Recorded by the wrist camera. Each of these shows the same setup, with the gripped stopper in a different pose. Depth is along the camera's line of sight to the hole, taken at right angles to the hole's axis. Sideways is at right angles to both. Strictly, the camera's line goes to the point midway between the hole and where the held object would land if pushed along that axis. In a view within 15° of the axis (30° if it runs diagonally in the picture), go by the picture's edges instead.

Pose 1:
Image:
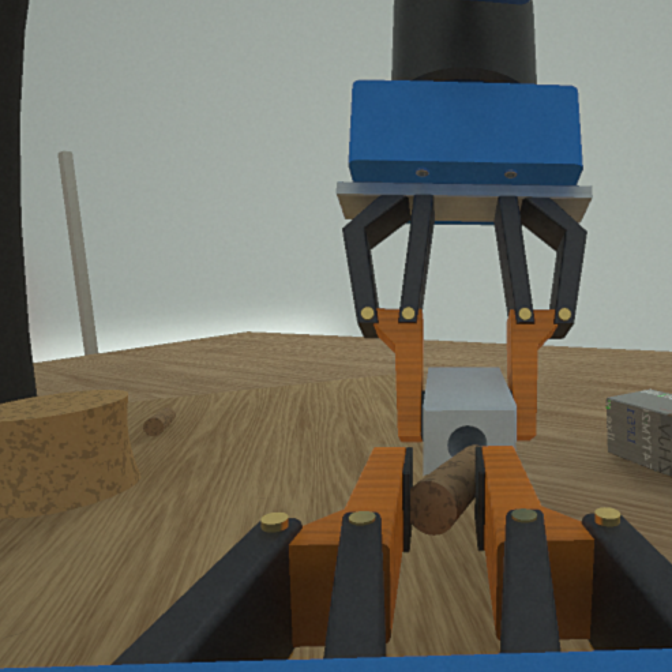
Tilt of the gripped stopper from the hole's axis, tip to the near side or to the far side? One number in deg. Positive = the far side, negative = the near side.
4
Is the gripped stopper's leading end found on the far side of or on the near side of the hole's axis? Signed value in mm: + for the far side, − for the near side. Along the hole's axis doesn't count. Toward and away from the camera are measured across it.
-3.8
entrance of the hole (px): (467, 444)
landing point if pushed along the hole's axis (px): (472, 432)

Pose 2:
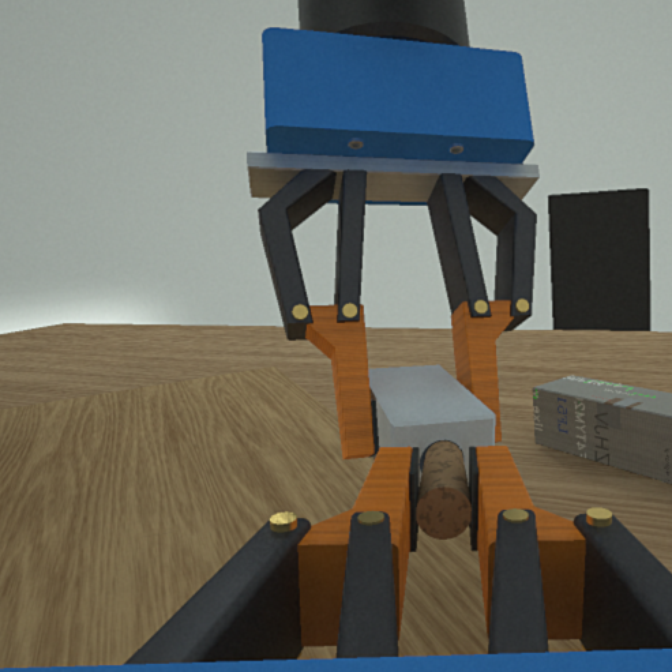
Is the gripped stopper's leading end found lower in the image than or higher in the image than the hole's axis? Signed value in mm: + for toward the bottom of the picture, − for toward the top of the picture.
-1.7
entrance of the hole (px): (442, 462)
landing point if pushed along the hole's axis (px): (442, 456)

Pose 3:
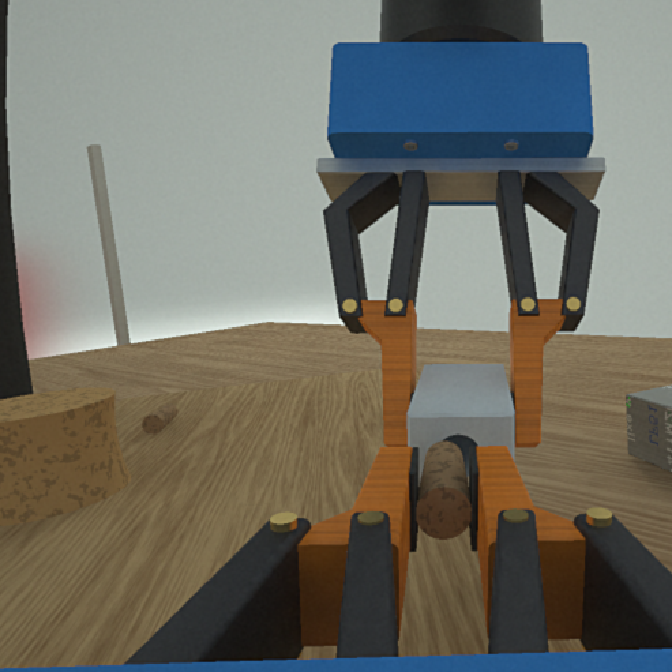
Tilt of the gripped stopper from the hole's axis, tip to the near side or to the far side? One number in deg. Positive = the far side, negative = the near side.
-1
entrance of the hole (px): (458, 456)
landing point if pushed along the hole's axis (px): (444, 456)

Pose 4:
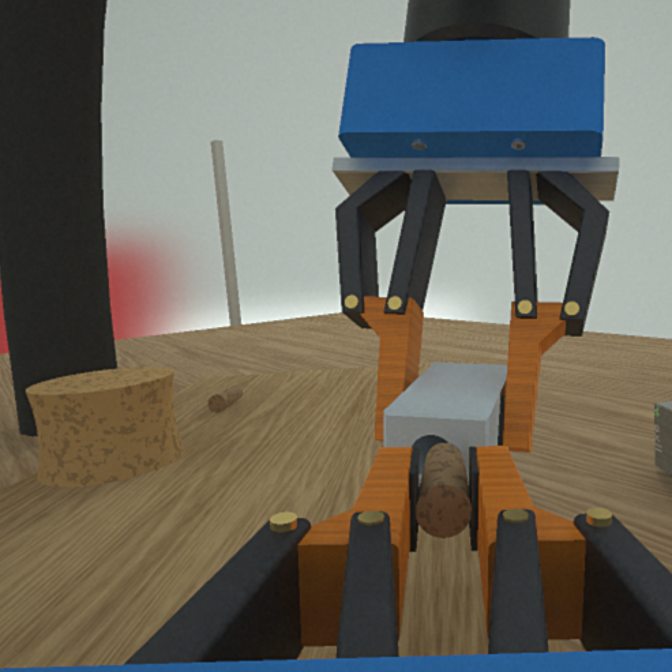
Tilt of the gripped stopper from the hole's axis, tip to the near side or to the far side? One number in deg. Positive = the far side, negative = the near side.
7
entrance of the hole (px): (432, 456)
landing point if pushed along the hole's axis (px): (446, 458)

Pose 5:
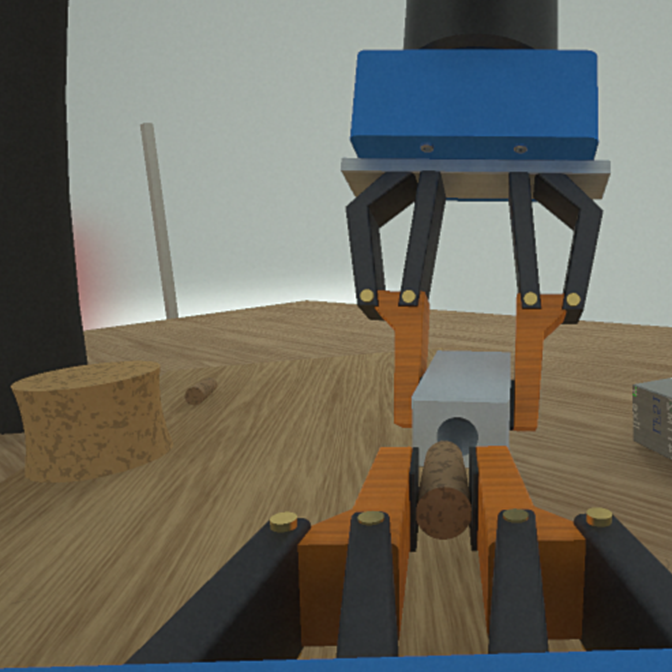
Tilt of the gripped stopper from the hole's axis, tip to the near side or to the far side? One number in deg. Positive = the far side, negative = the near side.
2
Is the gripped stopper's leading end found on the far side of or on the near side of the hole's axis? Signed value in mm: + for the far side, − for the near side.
-0.5
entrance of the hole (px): (457, 437)
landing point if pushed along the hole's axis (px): (451, 433)
